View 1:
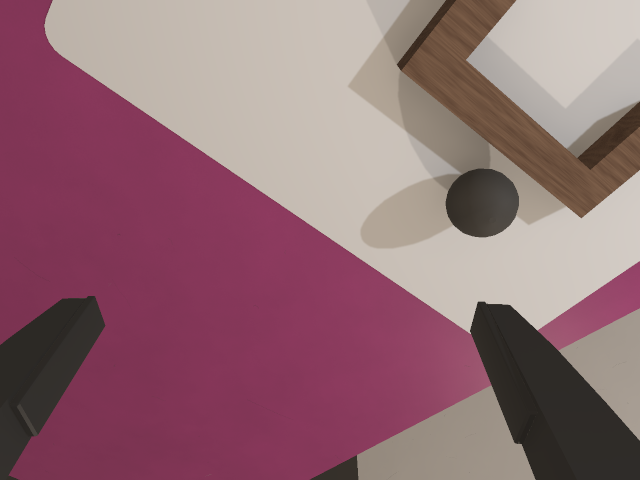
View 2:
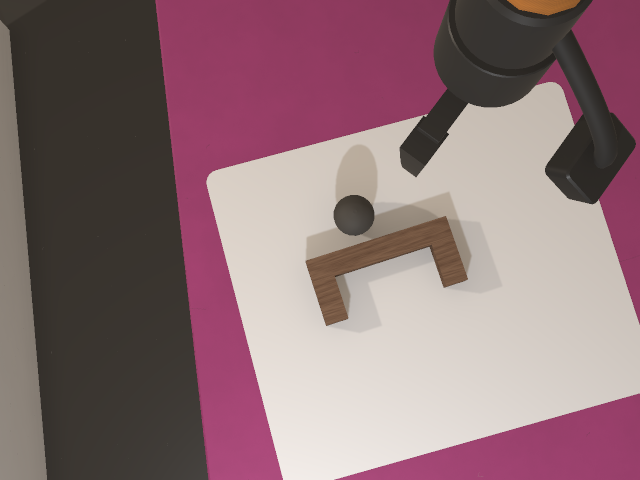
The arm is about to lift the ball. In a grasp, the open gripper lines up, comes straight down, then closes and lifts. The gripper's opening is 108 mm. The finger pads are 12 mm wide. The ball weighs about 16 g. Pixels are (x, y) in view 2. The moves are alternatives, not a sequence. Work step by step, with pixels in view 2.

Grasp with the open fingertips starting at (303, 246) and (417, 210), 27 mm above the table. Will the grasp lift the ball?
Way in: clear.
The fingers overlap it by 8 mm from their tips.
They meet a corner or a slope.
That's too steep for friction to hold.
Answer: No

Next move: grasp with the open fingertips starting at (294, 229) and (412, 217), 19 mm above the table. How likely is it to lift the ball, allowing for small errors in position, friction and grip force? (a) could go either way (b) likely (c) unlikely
Way in: clear.
The fingers overlap it by 18 mm from their tips.
Width at the pads: 36 mm
Once gripped, the pads press on it about 10° from head-on.
Weight: about 16 g
Center of mass: (354, 215), 8 mm horizontally from the middle of where it's gripped
The pads can hold that.
Answer: b

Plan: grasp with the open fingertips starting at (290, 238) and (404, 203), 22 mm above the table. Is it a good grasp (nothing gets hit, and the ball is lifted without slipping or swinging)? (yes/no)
Way in: clear.
The fingers overlap it by 16 mm from their tips.
Width at the pads: 36 mm
Once gripped, the pads press on it about 10° from head-on.
Weight: about 16 g
Center of mass: (354, 215), 4 mm horizontally from the middle of where it's gripped
The pads can hold that.
Answer: yes

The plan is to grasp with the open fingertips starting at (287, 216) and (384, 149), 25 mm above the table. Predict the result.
Way in: clear.
Between the pads: nothing. They close 10 mm to the side of it.
Answer: The fingers miss it, and close on air.

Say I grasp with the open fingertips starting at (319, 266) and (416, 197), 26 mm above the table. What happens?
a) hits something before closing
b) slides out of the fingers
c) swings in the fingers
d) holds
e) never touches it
Way in: clear.
The fingers overlap it by 5 mm from their tips.
They meet a corner or a slope.
That's too steep for friction to hold.
Answer: b
